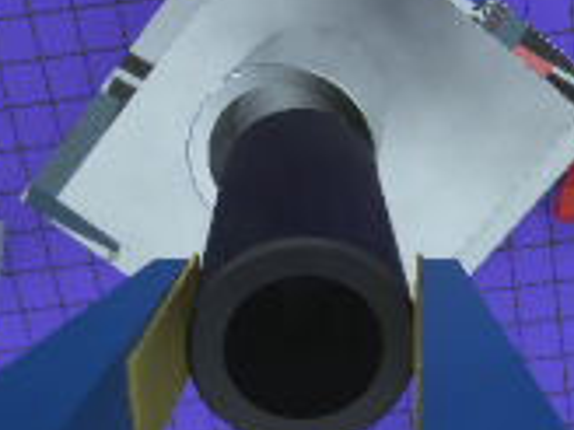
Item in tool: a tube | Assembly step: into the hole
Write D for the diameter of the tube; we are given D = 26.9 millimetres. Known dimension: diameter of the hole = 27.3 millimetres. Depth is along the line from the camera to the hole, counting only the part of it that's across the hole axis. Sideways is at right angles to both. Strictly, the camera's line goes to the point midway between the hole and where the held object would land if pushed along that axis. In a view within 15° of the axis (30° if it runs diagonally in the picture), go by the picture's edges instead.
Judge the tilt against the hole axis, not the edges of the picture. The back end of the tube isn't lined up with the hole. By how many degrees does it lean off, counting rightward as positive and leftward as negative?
+7°
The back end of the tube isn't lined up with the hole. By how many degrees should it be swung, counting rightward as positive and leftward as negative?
-7°
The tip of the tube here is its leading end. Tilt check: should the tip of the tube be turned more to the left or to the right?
right
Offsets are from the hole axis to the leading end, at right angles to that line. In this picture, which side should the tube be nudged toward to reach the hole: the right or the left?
It should be nudged toward the left.
